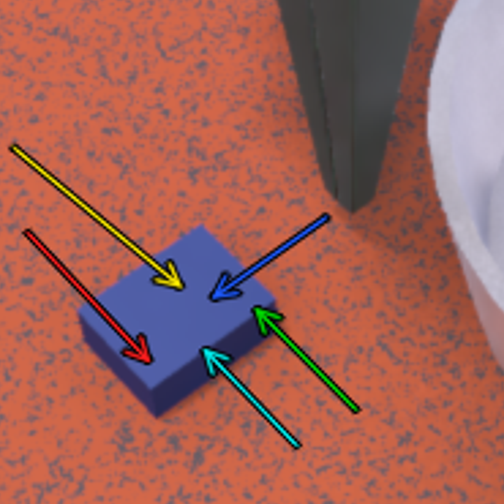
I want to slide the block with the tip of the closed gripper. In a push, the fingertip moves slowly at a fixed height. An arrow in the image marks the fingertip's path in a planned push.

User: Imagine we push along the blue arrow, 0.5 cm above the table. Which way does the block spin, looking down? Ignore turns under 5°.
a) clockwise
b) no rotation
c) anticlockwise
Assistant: b
